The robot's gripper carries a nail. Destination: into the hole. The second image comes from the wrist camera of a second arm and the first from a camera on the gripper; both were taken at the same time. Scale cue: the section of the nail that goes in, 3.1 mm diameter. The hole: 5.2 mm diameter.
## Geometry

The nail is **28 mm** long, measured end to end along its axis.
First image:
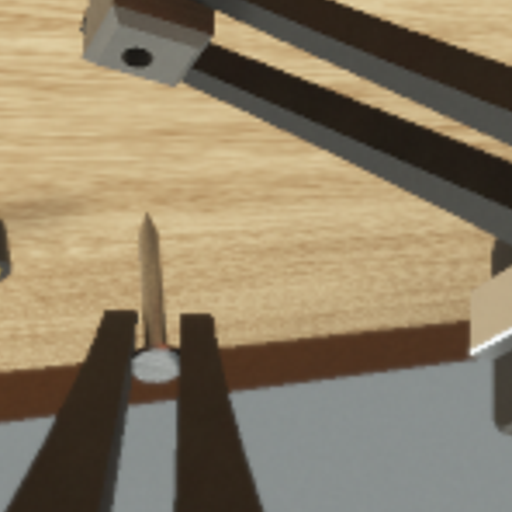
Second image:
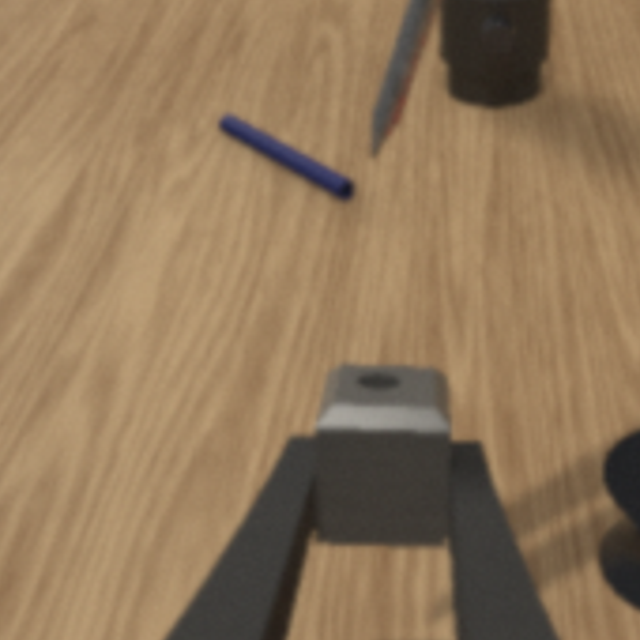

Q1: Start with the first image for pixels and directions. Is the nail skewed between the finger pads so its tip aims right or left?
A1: Left
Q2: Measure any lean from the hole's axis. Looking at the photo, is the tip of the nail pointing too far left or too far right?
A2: It's pointing too far left.
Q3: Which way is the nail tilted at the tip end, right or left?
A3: Left
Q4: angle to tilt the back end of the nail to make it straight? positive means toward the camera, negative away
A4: -16°
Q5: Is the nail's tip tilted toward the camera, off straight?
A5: No.
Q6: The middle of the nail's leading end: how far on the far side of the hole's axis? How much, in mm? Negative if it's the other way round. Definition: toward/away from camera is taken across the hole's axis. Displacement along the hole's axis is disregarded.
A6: 2
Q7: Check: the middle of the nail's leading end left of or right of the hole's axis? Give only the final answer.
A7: Right
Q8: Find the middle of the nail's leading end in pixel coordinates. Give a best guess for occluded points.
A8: (147, 212)
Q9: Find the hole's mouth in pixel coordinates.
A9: (137, 57)
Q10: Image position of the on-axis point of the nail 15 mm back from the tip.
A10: (152, 290)
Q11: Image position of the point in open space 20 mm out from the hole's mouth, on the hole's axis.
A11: (129, 165)
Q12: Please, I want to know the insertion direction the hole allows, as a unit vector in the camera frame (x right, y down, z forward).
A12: [0.04, -0.86, 0.51]
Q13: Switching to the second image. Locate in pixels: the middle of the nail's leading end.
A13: (372, 158)
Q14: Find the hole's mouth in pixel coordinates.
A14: (378, 381)
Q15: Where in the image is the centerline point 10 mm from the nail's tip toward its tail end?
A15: (402, 67)
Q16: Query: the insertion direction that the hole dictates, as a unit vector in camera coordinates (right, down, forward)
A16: [-0.03, 0.96, 0.29]
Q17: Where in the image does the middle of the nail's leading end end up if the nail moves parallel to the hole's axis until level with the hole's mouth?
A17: (366, 392)
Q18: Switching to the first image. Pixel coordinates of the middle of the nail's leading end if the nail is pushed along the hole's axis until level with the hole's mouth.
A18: (156, 68)
